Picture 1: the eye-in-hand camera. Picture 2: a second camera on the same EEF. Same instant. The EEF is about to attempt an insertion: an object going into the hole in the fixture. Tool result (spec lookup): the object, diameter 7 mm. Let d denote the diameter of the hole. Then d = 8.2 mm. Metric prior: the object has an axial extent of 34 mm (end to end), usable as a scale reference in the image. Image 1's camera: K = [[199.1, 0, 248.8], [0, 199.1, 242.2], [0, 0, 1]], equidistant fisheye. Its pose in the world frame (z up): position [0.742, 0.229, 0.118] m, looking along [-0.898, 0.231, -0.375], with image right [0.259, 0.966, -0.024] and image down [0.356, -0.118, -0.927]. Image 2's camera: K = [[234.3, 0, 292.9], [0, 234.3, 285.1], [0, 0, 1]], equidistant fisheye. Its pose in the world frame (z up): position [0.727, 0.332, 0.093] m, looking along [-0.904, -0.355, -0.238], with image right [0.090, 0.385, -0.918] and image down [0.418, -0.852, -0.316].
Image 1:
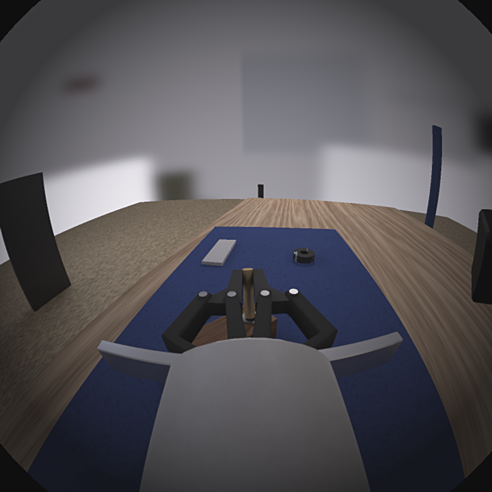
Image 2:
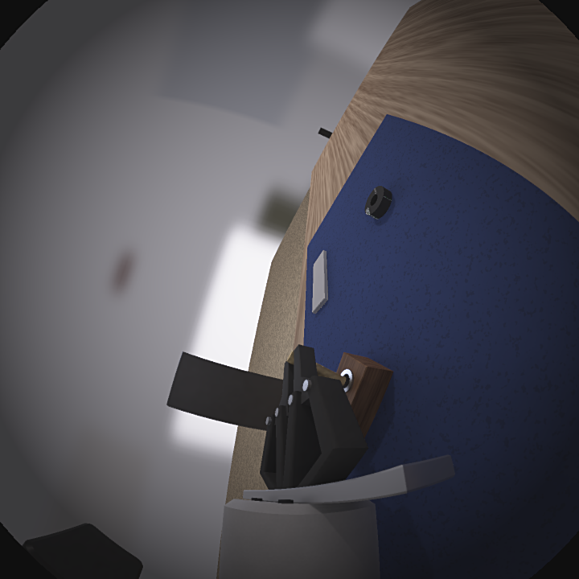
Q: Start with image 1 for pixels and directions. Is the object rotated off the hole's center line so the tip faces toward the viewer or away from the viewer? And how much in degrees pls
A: toward, 19°

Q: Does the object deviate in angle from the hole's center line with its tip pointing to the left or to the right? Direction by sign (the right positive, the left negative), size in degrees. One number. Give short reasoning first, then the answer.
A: Tip at (249, 316)
30 mm back along its center line: (247, 274)
If it were straight, that would be at (248, 280)
The difference has a component of 0.8 px to the left
At about 1.6 px/mm, that's 0.8 / 1.6 = 0.5 mm
Its tail end leans asin(0.5 / 30) = 1° that way, so its tip points to the right
So: 1

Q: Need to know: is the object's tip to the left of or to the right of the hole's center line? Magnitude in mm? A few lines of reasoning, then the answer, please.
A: Tip at (249, 316), hole at (251, 316)
Gap along the axis ≈ 1.3 mm
Pushed straight in, it lands at (249, 317)
Its miss has a component of 1.4 px to the left
Scale that way ≈ 1.45 px/mm
Offset = 1.4 / 1.45 = 1.0 mm
So: left, 1.0 mm
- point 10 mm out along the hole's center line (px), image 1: (250, 306)
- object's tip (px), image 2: (342, 382)
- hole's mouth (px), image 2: (345, 380)
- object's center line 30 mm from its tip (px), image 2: (295, 358)
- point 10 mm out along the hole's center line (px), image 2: (329, 378)
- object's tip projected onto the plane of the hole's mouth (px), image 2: (344, 383)
